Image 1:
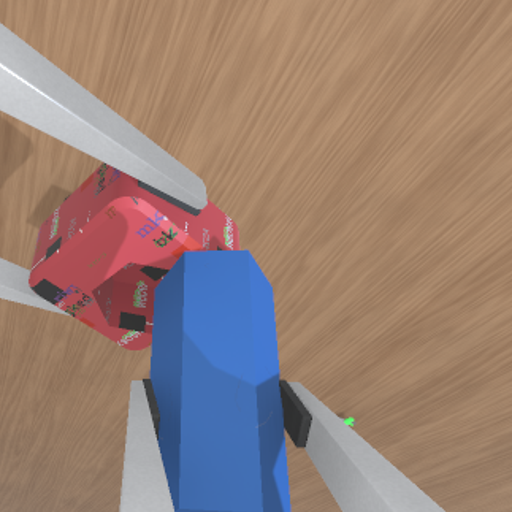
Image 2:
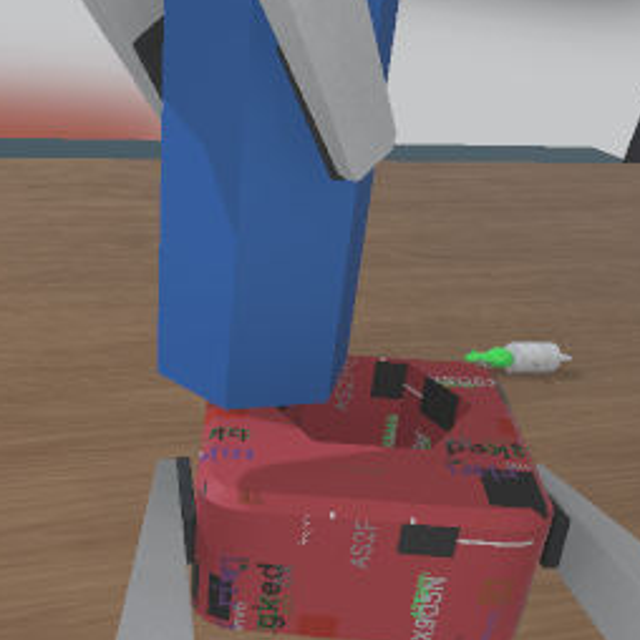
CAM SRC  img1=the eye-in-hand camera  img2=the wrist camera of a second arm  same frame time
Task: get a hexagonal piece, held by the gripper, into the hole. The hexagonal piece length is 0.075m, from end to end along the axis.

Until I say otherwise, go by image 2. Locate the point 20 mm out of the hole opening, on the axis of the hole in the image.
(383, 281)

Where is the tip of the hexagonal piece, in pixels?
(252, 366)

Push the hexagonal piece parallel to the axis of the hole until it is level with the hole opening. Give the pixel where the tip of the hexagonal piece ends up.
(252, 367)

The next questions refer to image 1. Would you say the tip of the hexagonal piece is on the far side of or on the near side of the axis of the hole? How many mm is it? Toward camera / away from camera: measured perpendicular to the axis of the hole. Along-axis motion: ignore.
6 mm to the near side

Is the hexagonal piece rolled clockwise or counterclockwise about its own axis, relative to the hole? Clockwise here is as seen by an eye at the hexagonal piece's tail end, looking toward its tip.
counterclockwise

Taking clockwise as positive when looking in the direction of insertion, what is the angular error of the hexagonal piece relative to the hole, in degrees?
-16.5°

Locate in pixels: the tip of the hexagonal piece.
(212, 288)

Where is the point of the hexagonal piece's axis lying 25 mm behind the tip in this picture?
(213, 356)

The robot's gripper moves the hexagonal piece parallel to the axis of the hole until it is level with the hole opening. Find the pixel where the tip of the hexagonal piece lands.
(212, 287)

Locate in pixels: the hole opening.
(145, 301)

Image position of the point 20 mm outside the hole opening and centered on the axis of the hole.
(142, 353)

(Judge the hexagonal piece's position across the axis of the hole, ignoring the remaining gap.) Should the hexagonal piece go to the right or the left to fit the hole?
It should go to the left.

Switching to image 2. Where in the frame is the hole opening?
(365, 399)
